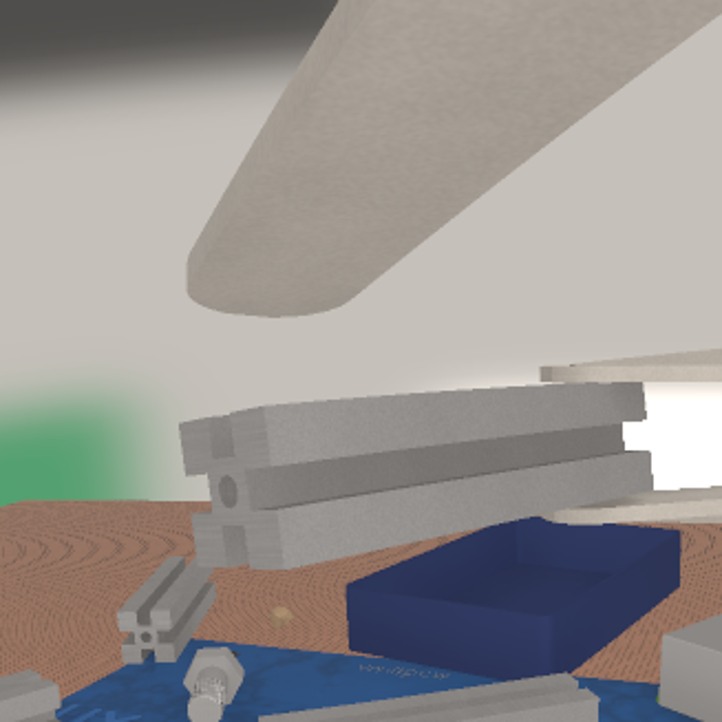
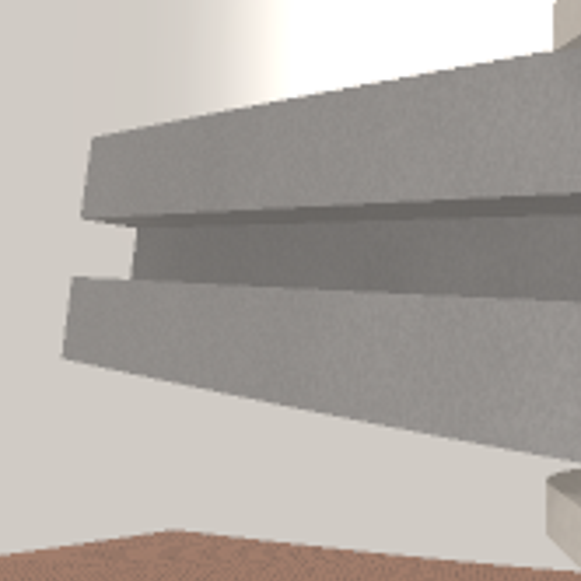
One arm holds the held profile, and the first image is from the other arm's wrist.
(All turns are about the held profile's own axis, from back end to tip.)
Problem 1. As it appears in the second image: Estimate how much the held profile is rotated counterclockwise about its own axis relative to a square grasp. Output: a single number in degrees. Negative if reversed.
-7
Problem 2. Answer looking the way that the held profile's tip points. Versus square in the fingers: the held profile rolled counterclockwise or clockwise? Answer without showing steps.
Clockwise
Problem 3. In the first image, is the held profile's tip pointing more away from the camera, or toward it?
Toward
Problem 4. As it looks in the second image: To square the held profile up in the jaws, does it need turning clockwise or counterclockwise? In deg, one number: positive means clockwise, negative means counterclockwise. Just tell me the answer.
-7
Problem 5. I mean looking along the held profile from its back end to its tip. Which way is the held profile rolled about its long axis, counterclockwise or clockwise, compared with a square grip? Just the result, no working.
Clockwise
